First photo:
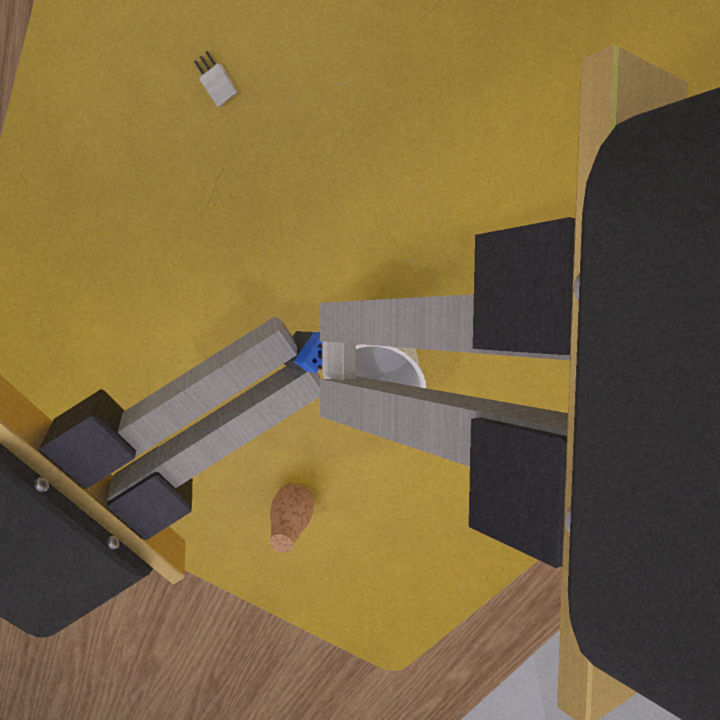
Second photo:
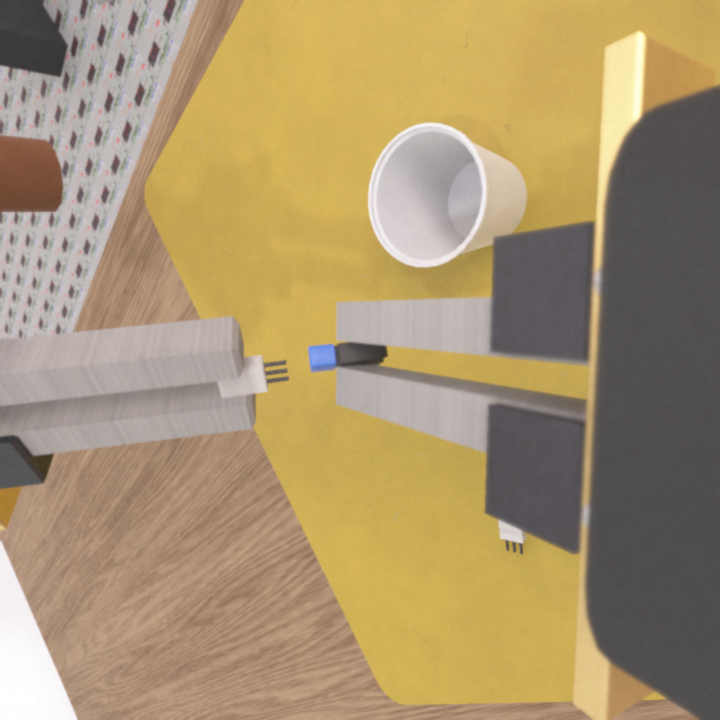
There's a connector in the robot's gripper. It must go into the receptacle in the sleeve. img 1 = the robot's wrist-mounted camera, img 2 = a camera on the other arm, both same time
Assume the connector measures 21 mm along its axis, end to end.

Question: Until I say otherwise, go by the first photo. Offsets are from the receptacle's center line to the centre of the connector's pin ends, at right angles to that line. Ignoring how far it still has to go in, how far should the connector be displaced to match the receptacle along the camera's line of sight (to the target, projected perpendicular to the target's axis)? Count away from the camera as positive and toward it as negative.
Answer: +4.1 mm
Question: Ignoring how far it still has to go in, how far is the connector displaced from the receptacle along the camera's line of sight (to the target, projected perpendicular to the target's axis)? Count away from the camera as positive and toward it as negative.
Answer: -4.1 mm
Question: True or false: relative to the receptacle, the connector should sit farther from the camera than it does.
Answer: True
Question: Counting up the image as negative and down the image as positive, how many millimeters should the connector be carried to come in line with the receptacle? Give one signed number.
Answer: -1.4 mm
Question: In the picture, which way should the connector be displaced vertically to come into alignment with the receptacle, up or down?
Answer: Up
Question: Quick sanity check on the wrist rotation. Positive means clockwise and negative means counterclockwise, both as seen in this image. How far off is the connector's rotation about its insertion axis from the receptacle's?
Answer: -37°
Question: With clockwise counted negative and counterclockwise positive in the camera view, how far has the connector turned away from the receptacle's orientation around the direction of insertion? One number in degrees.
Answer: +37°
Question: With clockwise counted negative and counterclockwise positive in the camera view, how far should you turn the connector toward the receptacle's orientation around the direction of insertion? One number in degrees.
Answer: -37°
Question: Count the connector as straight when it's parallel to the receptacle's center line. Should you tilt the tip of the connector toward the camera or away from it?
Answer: toward
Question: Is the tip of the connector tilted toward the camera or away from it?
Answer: away
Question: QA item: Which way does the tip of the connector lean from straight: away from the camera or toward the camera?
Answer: The tip leans 2° away from the camera.
